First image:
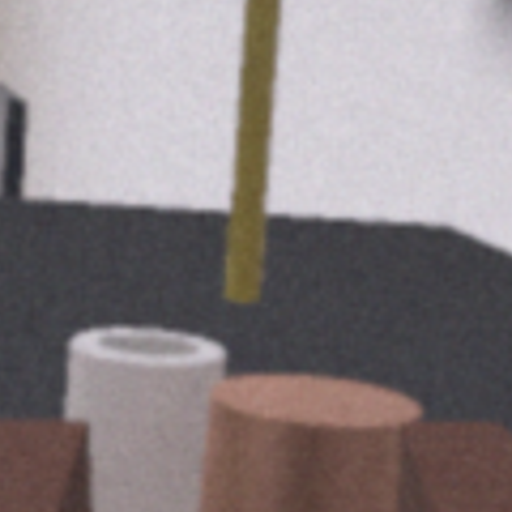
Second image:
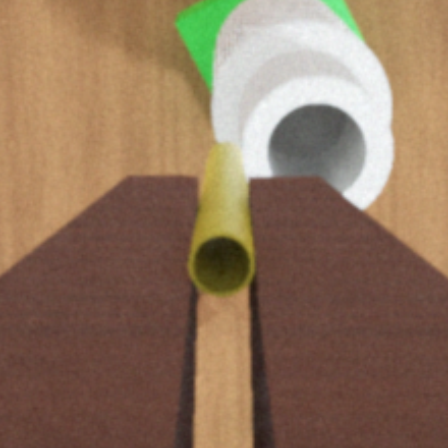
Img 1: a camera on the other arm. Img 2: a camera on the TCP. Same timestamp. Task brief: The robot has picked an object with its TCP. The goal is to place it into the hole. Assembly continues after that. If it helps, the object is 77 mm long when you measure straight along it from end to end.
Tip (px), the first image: (242, 297)
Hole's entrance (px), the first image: (148, 344)
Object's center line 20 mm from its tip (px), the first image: (253, 142)
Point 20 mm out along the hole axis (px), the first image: (159, 193)
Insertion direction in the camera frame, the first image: [-0.09, 0.95, 0.29]
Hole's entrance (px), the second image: (316, 152)
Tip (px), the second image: (226, 159)
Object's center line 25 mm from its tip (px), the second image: (225, 181)
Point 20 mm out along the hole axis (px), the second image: (328, 184)
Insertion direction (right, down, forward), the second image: [-0.01, -0.27, 0.96]
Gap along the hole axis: 8.1 mm
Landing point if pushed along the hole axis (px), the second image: (226, 147)
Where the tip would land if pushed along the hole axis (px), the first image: (236, 358)

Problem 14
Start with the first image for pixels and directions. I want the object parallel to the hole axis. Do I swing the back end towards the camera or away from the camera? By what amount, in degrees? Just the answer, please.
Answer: 6° away

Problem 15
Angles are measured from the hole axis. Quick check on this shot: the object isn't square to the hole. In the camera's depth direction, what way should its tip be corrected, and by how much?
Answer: Toward the camera, 6°

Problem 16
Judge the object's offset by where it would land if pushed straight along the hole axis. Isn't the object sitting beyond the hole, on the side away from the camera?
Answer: No

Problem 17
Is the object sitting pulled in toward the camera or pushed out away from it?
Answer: Pulled in toward the camera, 3.8 mm.

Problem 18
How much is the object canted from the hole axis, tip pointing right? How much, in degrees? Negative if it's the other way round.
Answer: 1

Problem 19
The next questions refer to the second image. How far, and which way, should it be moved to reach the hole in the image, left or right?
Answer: 12.3 mm right

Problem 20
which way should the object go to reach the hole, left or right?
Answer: right

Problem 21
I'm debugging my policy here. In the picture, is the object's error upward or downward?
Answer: Upward
